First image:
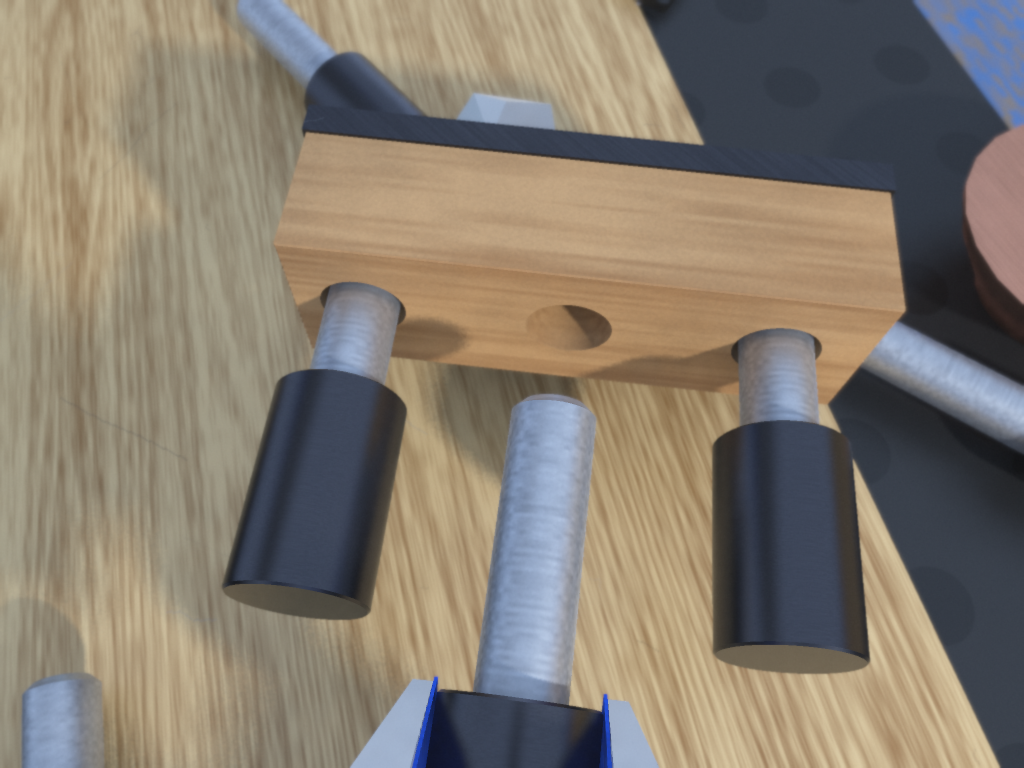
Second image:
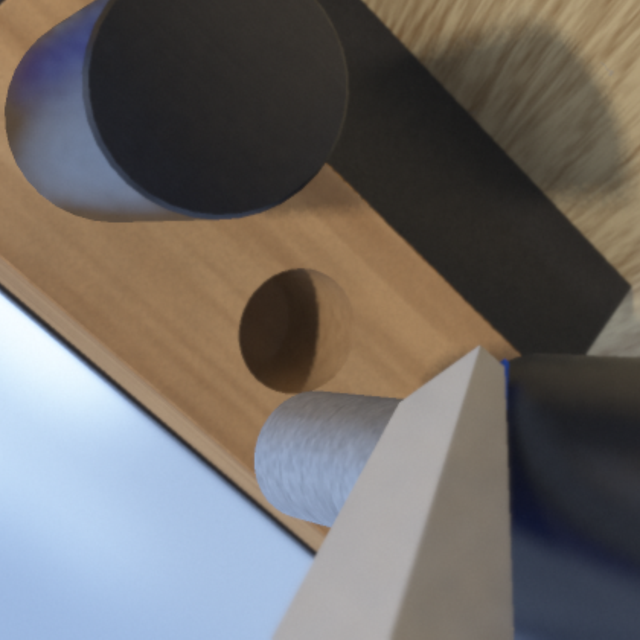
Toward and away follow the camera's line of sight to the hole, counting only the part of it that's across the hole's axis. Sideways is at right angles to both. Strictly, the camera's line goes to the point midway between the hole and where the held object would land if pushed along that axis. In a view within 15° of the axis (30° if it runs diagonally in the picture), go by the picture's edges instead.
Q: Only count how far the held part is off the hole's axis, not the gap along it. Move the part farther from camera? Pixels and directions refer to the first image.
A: Yes

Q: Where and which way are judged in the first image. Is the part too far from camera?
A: No

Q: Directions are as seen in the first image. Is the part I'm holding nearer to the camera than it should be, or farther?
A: It's nearer than it should be.

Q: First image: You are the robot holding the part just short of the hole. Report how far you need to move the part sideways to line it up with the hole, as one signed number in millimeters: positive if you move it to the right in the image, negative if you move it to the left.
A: +1.3 mm

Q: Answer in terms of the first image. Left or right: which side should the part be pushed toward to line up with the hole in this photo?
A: right

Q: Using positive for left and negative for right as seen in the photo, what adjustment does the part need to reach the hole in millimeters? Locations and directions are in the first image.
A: -1.3 mm

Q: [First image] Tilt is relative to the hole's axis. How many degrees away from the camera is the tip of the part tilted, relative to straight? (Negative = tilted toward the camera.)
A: -5°

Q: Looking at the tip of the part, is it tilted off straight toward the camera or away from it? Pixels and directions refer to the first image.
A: Toward
